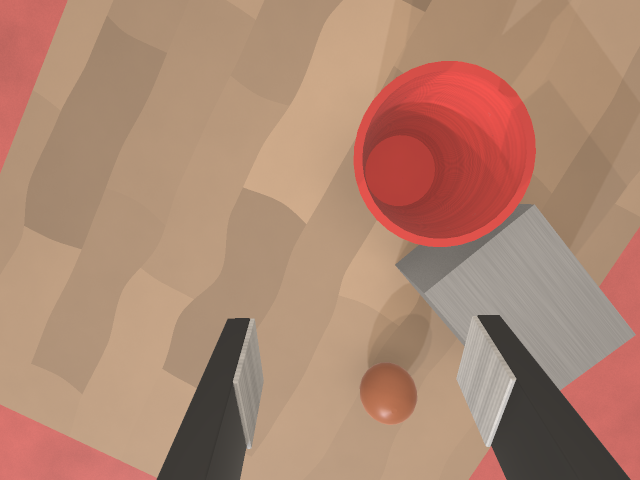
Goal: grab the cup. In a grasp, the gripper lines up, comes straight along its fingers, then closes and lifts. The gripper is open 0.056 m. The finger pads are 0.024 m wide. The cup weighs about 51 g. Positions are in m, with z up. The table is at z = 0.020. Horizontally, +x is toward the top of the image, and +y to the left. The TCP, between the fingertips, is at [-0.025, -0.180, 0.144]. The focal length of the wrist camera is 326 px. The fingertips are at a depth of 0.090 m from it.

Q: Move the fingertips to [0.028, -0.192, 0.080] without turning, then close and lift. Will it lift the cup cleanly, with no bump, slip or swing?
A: Yes.

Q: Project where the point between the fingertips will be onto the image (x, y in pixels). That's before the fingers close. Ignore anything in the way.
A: [373, 170]

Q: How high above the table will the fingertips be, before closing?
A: 0.060 m

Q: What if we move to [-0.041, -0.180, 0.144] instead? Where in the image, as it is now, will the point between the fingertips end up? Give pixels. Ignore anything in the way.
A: [360, 404]

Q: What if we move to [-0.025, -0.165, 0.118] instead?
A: [309, 315]
